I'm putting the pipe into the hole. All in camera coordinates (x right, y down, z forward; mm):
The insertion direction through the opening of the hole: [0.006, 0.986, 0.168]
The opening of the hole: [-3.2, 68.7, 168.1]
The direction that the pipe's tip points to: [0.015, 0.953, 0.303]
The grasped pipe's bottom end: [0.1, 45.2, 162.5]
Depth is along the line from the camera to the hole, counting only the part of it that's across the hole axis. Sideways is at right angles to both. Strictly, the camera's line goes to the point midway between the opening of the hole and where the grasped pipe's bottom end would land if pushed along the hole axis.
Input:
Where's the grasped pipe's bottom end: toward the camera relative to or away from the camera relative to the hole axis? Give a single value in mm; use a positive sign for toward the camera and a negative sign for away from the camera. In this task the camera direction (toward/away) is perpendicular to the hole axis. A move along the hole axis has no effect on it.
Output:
1.7
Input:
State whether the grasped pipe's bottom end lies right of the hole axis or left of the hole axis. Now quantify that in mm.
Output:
right, 3.4 mm
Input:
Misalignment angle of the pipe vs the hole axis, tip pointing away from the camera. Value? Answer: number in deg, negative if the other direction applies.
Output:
7.9
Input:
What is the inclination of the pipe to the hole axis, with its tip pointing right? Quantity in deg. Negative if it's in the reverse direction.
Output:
0.7
